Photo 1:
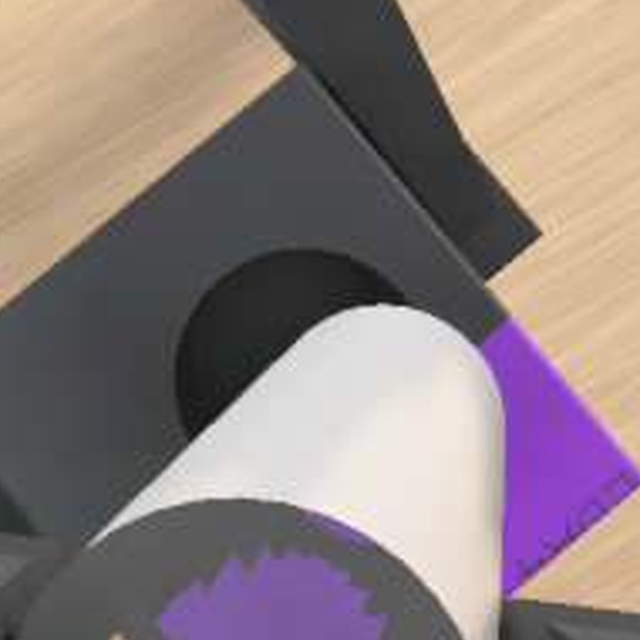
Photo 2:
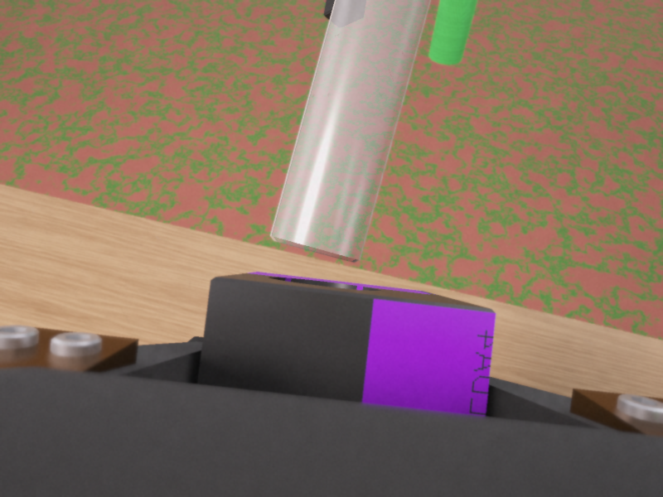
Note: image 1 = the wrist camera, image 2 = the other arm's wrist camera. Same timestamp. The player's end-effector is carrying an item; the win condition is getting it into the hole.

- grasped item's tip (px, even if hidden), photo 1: [384, 424]
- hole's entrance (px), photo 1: [303, 378]
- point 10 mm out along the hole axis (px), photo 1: [305, 384]
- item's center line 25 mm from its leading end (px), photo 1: [364, 468]
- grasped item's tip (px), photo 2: [314, 251]
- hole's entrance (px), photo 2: [324, 283]
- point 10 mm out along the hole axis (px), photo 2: [329, 243]
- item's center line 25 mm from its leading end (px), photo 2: [338, 161]
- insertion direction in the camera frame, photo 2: [-0.12, 0.99, -0.04]
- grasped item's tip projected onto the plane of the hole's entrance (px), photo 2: [310, 280]
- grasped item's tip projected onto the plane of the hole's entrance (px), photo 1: [379, 417]
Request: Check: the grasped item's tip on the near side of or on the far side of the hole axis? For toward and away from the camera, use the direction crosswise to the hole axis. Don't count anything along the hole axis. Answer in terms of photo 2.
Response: far side
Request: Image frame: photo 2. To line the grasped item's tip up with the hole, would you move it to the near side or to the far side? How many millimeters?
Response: 9 mm to the near side
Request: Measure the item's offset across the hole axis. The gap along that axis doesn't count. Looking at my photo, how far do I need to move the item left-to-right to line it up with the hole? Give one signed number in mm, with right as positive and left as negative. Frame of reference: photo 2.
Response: +4 mm
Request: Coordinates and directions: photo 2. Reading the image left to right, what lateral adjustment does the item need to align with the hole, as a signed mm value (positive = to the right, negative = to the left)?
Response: +4 mm
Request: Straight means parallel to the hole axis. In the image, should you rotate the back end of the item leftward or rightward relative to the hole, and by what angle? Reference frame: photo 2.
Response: Leftward, 9°
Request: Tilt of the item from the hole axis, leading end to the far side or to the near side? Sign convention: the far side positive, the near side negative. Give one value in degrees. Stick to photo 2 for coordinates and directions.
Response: 2
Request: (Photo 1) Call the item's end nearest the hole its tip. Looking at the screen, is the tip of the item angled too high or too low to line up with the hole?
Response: Too high
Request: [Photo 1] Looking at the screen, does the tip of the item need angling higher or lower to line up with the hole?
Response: Lower
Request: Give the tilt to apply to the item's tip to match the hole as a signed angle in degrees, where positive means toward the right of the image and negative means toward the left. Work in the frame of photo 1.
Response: -8°
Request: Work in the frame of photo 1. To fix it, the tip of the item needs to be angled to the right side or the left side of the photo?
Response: It needs to be angled to the left side.
